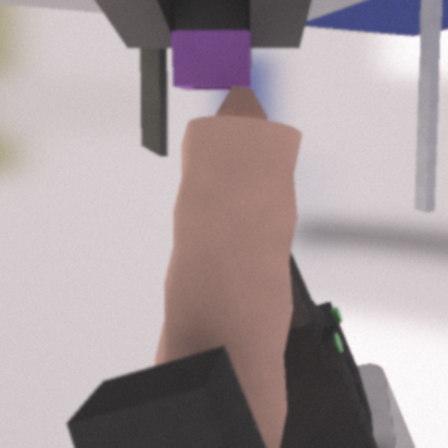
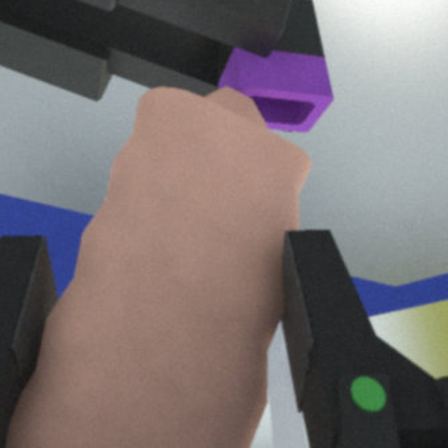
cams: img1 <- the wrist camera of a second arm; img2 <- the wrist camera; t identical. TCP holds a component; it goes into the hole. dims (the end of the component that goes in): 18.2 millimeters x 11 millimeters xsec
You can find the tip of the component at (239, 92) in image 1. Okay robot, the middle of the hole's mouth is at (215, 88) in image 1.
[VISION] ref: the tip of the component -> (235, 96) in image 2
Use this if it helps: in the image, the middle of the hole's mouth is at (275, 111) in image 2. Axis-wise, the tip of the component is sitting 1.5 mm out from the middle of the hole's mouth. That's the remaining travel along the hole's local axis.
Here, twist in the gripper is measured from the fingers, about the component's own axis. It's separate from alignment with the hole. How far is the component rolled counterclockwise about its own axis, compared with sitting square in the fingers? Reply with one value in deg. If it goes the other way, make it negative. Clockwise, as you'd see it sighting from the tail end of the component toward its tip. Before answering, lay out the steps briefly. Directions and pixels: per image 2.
Across its tip, its midline runs from (221, 89) to (249, 103)
Square in the fingers, that would run from (219, 92) to (251, 100)
So it's rolled about 24° clockwise
Answer: -24
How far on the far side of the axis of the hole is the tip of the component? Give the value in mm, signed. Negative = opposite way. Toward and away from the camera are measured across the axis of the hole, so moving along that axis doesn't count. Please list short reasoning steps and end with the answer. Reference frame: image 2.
Image 2: tip at (235, 96), hole at (275, 111)
Image 1: tip at (239, 92), hole at (215, 88)
Let g be the gap along the axis, d the offset away from image 2's camera, and s the offset to the right in image 2
s ≈ -9.8 mm
In image 2 it looks -4.7 mm out along the axis: 0.85 g + 0.52 d + 0.02 s = -4.7
In image 1 it looks 5.6 mm across the axis (right is positive): -0.9 d + 0.44 s = 5.6
Solving: g = 1.4 mm, d = -11.0 mm
Answer: -11.0
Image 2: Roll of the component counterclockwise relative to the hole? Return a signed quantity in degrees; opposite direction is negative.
-11
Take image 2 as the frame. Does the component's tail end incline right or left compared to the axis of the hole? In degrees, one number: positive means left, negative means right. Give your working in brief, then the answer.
Tip at (235, 96)
50 mm back along its center line: (174, 301)
If it were straight, that would be at (252, 312)
The difference has a component of 77.0 px left
At about 5.1 px/mm, that's 77.0 / 5.1 = 15.1 mm
Its tail end leans asin(15.1 / 50) = 18° that way, so its tip points right
Answer: 18
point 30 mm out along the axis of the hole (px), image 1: (216, 199)
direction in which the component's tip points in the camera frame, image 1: [0.08, -0.97, 0.23]
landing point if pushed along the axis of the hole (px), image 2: (234, 91)
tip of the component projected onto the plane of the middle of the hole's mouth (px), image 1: (239, 86)
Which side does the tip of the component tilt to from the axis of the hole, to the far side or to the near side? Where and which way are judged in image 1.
far side
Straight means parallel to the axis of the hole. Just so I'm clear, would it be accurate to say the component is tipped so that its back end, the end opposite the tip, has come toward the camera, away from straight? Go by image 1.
Yes
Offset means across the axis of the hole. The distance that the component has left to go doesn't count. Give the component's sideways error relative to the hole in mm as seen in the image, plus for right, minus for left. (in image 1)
+6.0 mm
